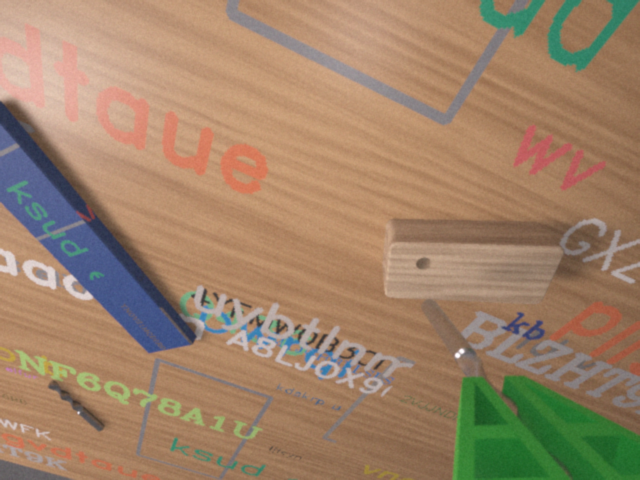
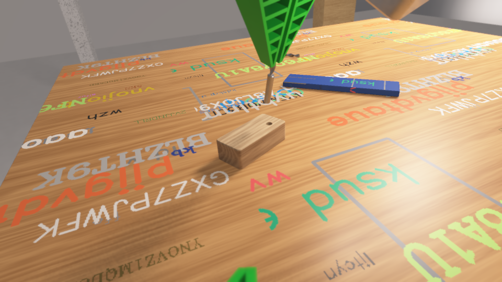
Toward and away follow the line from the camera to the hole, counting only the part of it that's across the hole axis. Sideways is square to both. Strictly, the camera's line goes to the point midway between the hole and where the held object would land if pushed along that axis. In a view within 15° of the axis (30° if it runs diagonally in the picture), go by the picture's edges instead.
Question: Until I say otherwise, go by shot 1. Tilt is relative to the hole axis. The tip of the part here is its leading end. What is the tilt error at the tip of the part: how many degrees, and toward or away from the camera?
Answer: 13.8° away from the camera
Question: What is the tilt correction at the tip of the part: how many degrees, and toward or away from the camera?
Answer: 13.8° toward the camera
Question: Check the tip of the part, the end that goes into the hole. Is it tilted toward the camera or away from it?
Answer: Away from it
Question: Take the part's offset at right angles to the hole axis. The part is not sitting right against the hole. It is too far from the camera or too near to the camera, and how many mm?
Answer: Too far from the camera, by 2.2 mm.
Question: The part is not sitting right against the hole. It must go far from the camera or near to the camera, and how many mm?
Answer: Near to the camera, by 2.2 mm.
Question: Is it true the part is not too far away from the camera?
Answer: No
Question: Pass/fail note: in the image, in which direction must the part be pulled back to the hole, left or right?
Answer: Right
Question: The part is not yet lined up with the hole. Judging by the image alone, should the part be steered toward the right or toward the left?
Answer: Toward the right
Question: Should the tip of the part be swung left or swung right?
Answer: It should be swung right.
